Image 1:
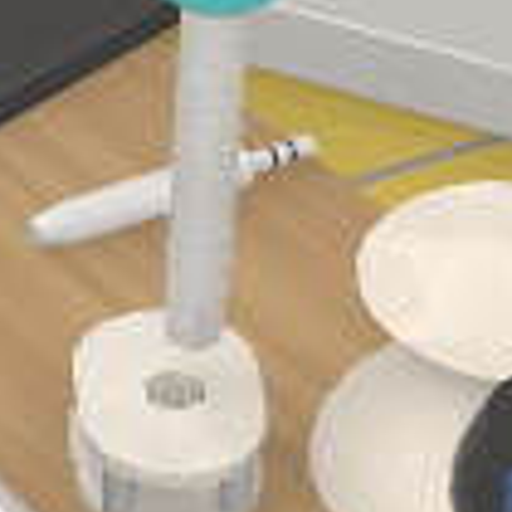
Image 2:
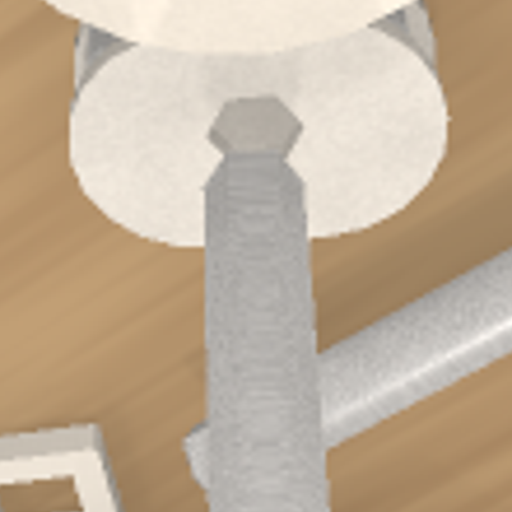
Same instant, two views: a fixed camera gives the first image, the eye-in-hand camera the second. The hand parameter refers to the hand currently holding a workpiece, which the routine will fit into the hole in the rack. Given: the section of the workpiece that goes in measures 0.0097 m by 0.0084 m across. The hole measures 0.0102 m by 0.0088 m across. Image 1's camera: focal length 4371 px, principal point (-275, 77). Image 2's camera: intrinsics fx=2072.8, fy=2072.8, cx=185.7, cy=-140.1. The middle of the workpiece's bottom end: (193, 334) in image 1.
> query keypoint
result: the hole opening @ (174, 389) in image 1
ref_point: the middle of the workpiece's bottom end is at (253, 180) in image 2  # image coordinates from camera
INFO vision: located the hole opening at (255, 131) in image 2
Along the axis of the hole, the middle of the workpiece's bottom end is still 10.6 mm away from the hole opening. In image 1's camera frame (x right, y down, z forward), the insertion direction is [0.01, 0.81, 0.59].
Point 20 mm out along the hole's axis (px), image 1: (180, 287)
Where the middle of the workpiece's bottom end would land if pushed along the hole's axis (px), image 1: (189, 388)
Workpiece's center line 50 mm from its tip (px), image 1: (211, 67)
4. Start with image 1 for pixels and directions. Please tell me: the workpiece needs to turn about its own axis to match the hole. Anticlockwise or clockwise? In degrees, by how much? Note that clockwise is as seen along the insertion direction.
Anticlockwise, 4°
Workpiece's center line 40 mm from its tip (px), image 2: (268, 502)
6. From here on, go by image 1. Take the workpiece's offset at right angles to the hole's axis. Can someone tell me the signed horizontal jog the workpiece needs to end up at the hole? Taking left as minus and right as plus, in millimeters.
-2.4 mm
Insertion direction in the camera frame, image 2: [0.00, -0.52, 0.86]
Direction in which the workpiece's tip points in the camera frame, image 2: [0.00, -0.52, 0.86]
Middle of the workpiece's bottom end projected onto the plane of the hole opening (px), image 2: (250, 113)
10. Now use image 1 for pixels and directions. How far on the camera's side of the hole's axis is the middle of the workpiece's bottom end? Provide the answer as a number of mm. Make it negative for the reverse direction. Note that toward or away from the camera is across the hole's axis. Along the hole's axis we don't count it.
-0.6
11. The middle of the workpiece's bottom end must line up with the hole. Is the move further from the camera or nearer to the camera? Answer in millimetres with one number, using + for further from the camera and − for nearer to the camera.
-0.6
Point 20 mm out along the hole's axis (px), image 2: (262, 265)
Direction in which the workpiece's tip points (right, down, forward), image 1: [0.01, 0.81, 0.59]
